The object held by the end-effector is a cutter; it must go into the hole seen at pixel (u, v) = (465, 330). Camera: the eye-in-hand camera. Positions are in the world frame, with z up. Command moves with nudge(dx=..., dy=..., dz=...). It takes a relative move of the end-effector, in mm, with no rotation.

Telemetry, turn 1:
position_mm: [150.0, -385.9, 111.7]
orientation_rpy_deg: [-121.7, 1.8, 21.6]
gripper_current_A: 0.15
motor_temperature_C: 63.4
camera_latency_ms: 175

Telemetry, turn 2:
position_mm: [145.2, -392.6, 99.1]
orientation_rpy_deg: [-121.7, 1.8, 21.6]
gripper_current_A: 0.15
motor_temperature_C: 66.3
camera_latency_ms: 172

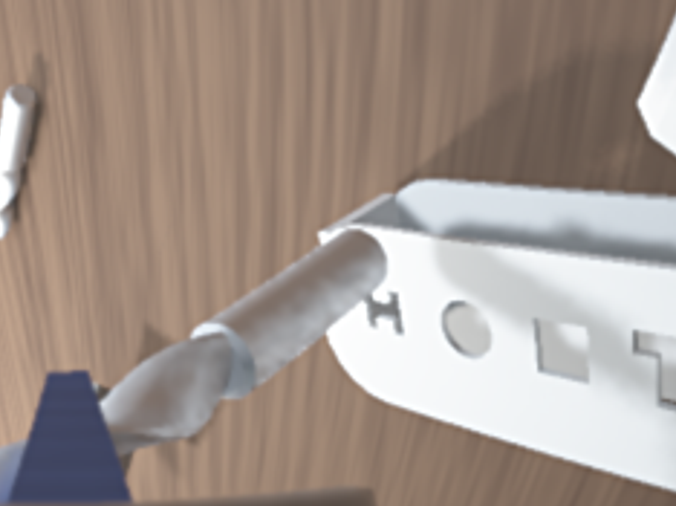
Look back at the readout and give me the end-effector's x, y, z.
[145.2, -392.6, 99.1]
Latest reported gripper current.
0.15 A
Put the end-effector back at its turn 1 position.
nudge(dx=4.8, dy=6.7, dz=12.6)
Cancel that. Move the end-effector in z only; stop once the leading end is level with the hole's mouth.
nudge(dx=0.0, dy=0.0, dz=-13.8)
